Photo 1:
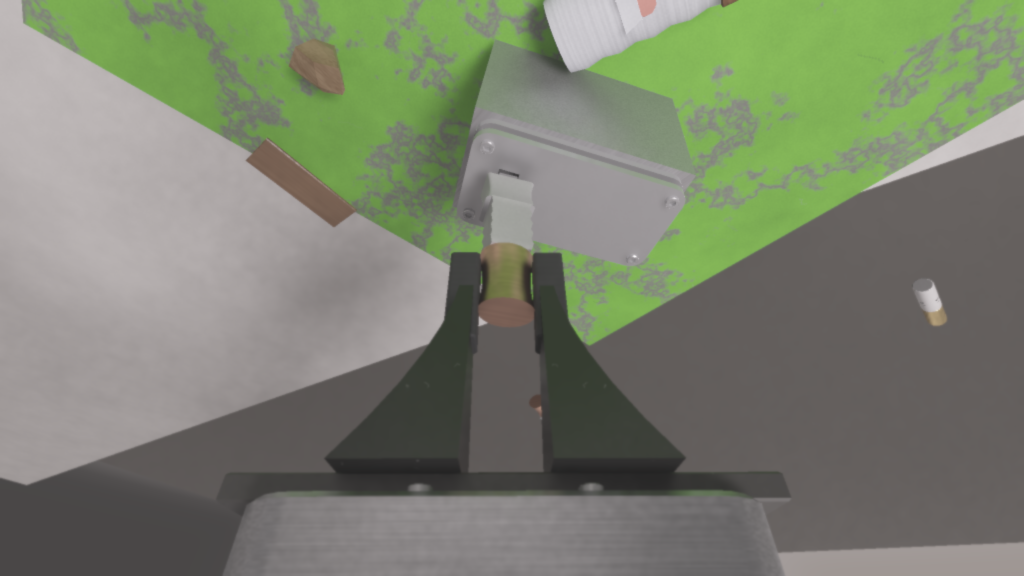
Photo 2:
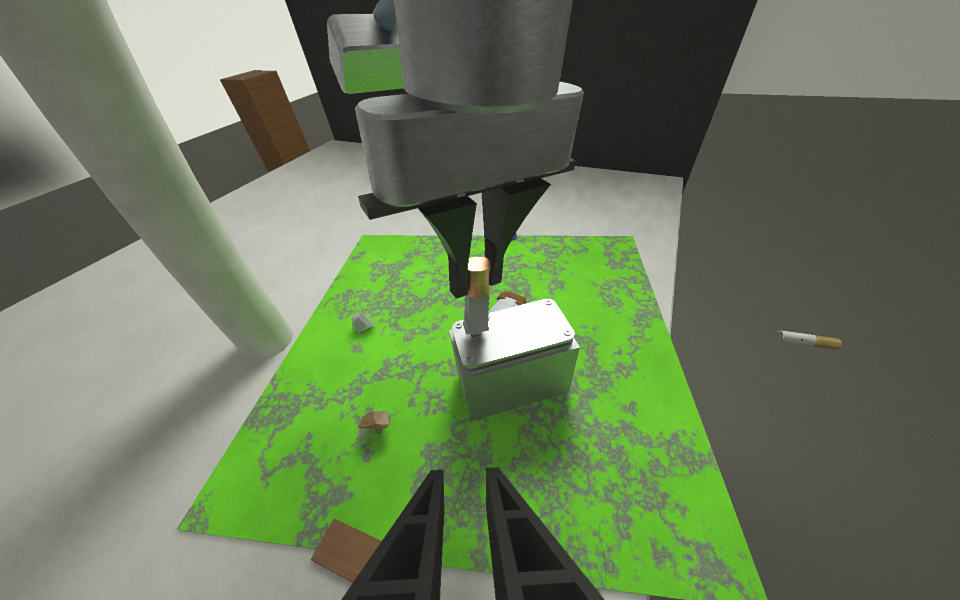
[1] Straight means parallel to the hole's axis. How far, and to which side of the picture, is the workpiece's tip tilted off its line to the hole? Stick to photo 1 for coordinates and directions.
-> 6° to the left

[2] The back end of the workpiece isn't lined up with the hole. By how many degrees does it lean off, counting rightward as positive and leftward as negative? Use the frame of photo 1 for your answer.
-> +6°

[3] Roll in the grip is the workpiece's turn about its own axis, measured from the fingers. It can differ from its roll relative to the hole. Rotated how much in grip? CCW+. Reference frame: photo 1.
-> -16°

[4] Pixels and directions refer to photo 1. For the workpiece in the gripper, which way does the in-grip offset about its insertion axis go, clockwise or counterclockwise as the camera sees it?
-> clockwise
